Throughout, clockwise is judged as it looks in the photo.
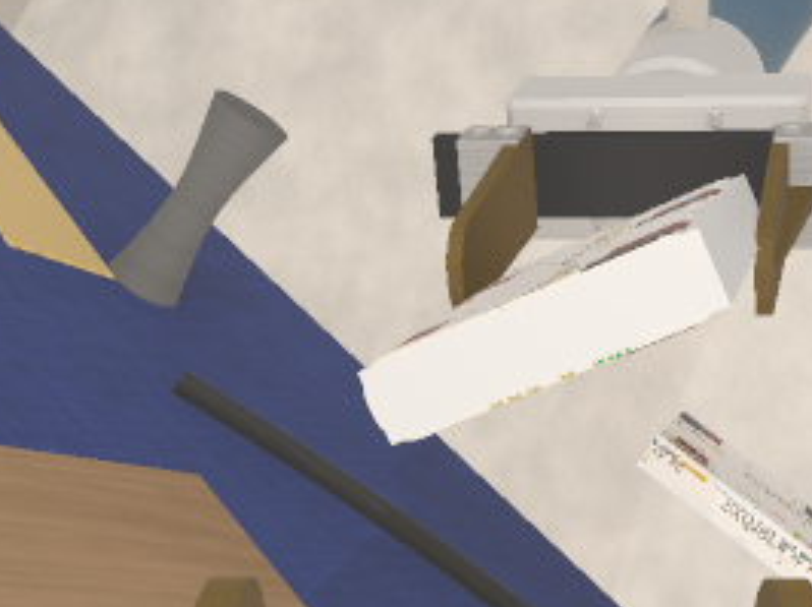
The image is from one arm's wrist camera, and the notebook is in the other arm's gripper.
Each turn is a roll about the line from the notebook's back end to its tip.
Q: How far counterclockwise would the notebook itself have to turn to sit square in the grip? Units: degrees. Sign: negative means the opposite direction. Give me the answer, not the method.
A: -23

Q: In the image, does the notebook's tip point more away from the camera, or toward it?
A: toward
